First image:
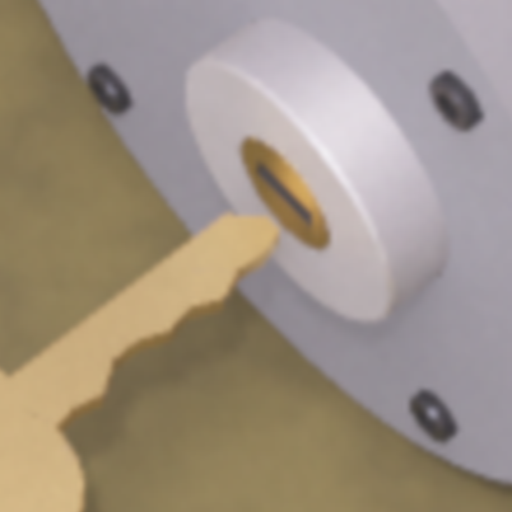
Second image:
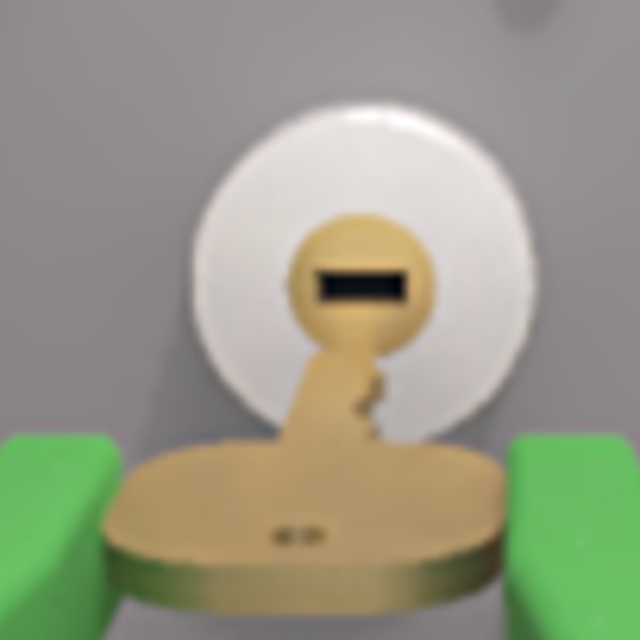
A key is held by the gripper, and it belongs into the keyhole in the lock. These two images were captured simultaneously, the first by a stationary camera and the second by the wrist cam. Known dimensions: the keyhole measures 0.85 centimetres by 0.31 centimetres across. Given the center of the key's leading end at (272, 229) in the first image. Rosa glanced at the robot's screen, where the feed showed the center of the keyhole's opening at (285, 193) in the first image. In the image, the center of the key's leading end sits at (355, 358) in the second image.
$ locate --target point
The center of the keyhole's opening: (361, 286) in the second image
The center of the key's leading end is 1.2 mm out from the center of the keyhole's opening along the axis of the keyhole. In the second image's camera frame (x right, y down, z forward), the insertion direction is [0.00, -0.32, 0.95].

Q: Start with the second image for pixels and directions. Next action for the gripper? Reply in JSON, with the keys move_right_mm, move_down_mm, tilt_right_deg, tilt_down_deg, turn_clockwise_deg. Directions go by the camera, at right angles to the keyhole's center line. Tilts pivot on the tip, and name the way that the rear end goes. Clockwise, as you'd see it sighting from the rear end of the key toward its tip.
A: {"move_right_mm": 0.6, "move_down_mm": -6.4, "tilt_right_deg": 0, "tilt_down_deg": 0, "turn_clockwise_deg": 1}
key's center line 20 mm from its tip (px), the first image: (121, 343)
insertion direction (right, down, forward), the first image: [0.77, -0.58, 0.26]
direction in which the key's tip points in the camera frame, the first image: [0.77, -0.58, 0.26]
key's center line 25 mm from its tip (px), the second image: (333, 437)
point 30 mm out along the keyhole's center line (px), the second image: (334, 371)
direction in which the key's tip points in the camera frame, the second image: [0.00, -0.32, 0.95]
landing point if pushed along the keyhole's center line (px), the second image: (356, 355)
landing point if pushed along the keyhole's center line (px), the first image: (281, 222)

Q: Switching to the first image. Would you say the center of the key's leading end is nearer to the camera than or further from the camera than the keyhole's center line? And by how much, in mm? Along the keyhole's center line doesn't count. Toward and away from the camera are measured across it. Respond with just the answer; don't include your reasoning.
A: 6 mm further

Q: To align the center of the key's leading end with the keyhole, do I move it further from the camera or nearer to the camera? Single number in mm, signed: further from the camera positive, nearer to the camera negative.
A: -6
